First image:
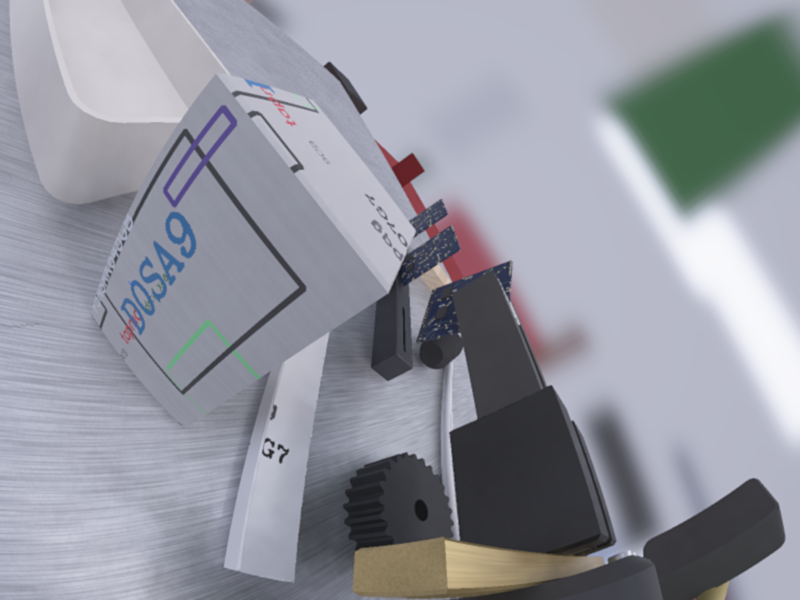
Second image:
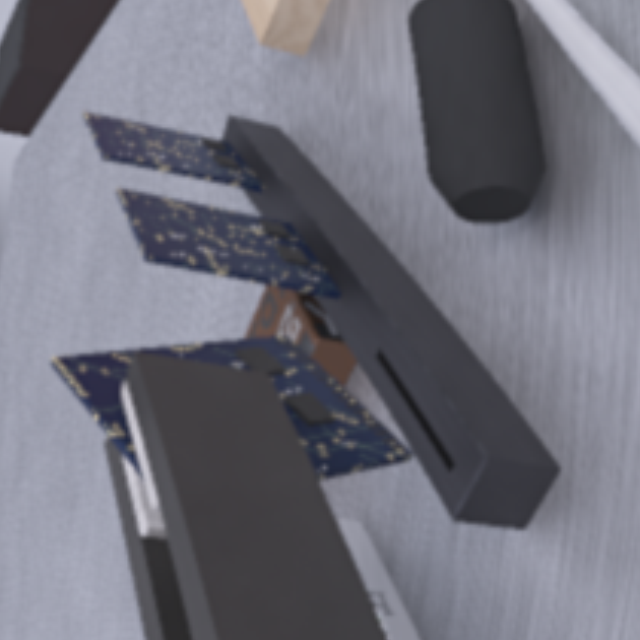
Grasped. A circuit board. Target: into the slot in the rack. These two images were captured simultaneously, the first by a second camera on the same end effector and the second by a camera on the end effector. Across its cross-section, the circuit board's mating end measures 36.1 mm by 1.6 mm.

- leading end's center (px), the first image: (425, 315)
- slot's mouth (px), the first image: (404, 327)
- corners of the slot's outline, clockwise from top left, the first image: (402, 306), (404, 308), (405, 352), (403, 350)
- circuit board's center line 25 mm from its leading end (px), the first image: (464, 302)
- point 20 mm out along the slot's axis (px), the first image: (434, 309)
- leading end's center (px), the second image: (346, 394)
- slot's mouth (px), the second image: (412, 405)
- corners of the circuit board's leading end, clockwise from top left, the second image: (287, 334), (414, 453), (411, 461), (284, 341)
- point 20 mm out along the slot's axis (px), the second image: (317, 389)
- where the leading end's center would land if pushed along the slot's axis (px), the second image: (412, 405)
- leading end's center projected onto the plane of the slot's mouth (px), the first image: (404, 327)
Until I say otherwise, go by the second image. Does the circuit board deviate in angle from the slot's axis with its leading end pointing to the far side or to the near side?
far side
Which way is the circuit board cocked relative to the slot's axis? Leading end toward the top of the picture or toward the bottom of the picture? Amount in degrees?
12.3° up
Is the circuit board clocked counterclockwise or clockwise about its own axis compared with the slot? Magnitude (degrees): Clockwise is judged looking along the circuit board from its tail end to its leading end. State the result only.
0.4° clockwise
